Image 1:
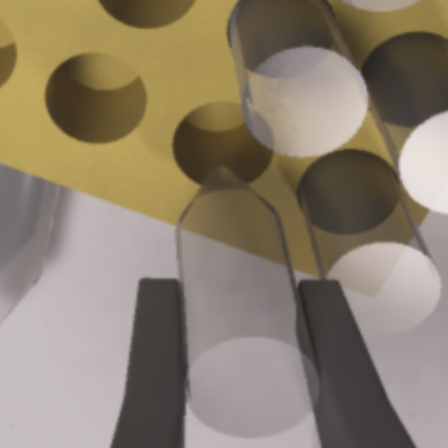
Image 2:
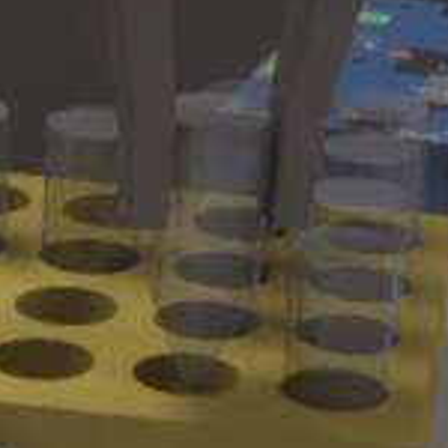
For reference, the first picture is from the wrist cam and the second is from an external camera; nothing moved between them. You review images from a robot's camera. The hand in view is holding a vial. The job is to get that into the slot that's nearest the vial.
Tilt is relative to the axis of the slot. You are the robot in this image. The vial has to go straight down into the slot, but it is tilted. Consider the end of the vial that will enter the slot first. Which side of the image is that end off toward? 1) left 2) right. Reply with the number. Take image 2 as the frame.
1
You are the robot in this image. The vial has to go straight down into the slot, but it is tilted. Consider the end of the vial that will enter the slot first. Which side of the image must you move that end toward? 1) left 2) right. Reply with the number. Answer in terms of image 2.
2
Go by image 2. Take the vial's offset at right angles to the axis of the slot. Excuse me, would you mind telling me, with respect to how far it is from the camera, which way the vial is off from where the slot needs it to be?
Too near the camera
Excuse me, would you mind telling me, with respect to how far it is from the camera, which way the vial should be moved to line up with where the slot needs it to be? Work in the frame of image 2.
Farther from the camera
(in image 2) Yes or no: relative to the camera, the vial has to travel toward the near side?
No
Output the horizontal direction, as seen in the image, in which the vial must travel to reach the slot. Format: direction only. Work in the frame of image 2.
left
